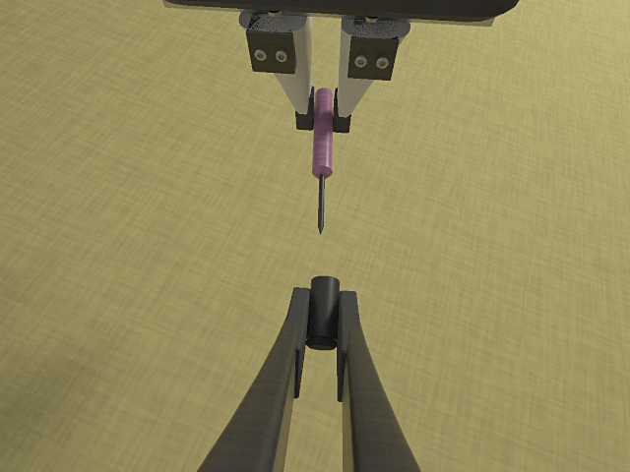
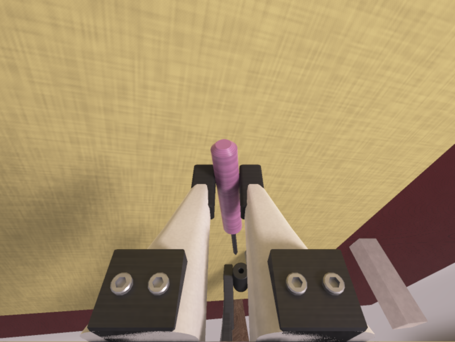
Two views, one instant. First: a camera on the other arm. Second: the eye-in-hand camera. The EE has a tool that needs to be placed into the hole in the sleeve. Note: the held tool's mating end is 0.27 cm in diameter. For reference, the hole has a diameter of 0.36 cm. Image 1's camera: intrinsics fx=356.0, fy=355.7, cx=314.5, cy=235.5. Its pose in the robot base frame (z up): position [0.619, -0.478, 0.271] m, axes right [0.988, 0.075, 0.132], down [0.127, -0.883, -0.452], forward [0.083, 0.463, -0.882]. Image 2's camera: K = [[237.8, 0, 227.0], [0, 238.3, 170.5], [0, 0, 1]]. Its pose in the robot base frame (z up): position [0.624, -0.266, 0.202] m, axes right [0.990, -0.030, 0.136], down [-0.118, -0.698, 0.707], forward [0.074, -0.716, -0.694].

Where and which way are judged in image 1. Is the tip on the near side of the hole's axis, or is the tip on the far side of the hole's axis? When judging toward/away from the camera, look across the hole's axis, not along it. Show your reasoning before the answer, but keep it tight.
Image 1: tip at [320, 234], hole at [325, 280]
Image 2: tip at [235, 254], hole at [241, 270]
Let g be the gap along the axis, d the offset away from image 1's camera, and s the offset to the right in image 1
s ≈ -3.4 mm
In image 1 it looks 19.4 mm out along the axis: 0.93 g - 0.36 d = 19.4
In image 2 it looks 8.8 mm out along the axis: 0.37 g + 0.92 d + 0.07 s = 8.8
Solving: g = 21.3 mm, d = 1.2 mm
So: Far side
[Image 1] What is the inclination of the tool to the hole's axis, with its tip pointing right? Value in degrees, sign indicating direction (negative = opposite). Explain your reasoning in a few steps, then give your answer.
Tip at [320, 234]
50 mm back along its center line: [322, 145]
If it were straight, that would be at [327, 145]
The difference has a component of 4.5 px left
At about 2.03 px/mm, that's 4.5 / 2.03 = 2.2 mm
Its rear end leans asin(2.2 / 50) = 3° that way, so its tip points right
So: 3
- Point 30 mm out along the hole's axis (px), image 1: [329, 216]
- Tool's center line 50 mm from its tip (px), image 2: [230, 206]
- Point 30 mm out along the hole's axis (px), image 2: [241, 249]
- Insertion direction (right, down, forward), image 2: [0.03, 0.70, 0.71]
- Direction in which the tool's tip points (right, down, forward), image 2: [0.08, 0.70, 0.71]
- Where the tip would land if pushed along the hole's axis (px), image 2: [235, 268]
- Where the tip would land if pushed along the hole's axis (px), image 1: [316, 281]
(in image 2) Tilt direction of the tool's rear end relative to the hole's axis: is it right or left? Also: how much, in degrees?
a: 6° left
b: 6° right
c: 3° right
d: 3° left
d
